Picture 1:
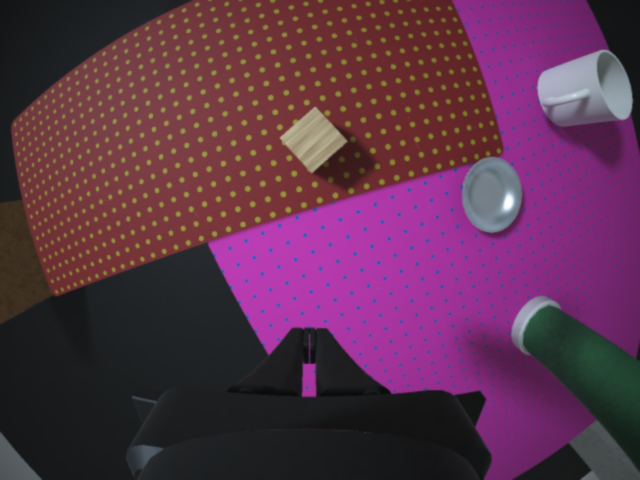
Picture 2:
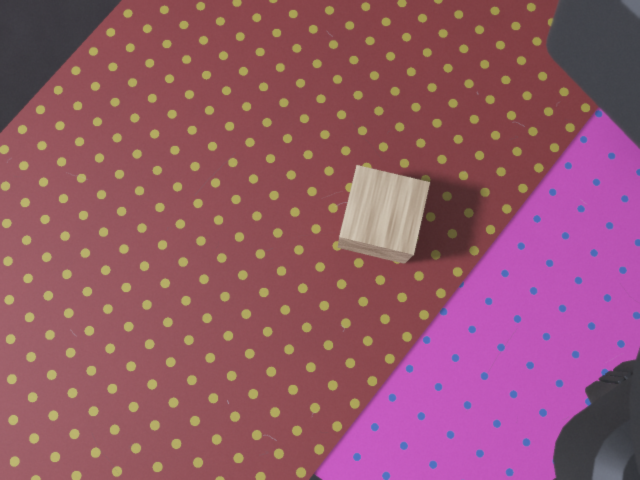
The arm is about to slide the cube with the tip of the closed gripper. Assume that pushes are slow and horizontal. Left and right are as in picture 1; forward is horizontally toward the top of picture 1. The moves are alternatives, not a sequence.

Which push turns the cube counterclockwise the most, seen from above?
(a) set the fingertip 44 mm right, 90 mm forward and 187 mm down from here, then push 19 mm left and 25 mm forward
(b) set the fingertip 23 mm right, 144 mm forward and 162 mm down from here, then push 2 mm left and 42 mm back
(a)
